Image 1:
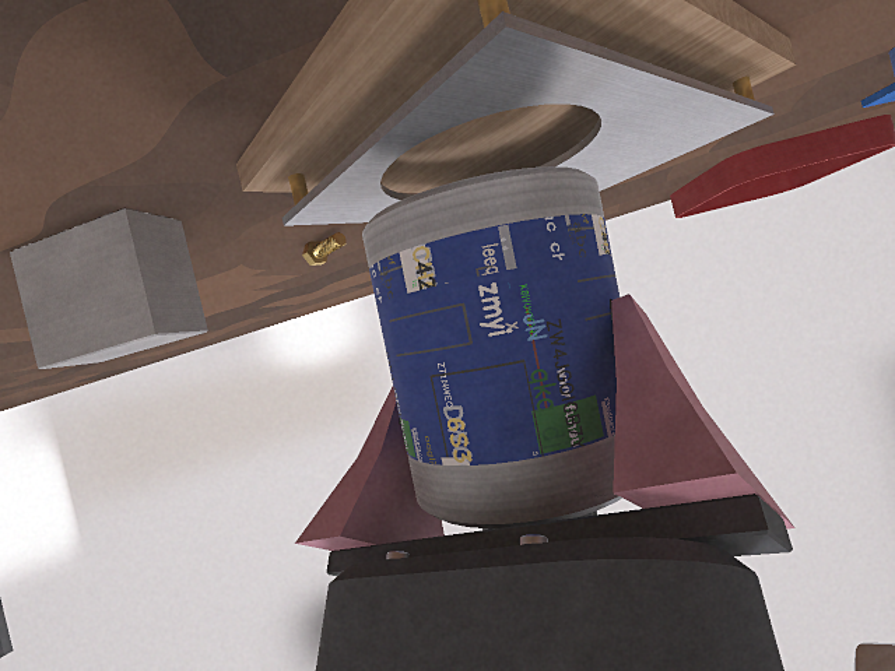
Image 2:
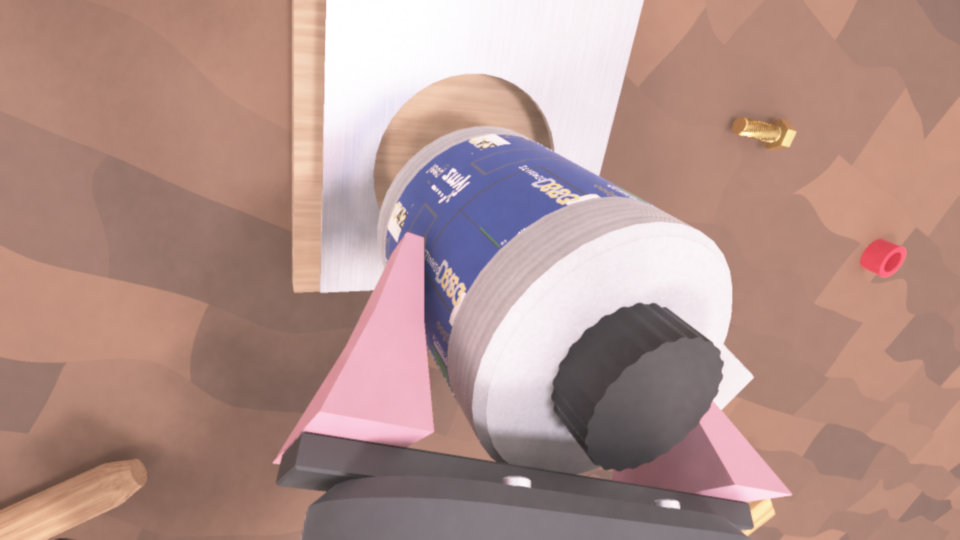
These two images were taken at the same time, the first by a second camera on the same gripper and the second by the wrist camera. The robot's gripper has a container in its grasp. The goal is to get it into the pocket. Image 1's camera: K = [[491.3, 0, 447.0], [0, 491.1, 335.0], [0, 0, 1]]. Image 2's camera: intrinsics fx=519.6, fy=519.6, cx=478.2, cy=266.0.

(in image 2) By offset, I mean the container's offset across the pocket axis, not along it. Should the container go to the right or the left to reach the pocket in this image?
The right

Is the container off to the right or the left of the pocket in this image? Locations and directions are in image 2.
The left

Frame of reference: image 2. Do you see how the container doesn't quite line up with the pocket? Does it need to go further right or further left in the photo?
It needs to go further right.

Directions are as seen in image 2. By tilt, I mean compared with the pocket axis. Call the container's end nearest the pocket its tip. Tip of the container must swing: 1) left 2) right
2

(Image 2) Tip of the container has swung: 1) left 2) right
1

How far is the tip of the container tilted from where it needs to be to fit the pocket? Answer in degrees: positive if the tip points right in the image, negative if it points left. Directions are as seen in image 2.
-2.4°

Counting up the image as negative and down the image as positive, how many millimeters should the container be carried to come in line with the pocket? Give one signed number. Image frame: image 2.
-11.6 mm

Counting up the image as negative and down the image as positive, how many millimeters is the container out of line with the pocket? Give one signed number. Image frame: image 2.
+11.6 mm
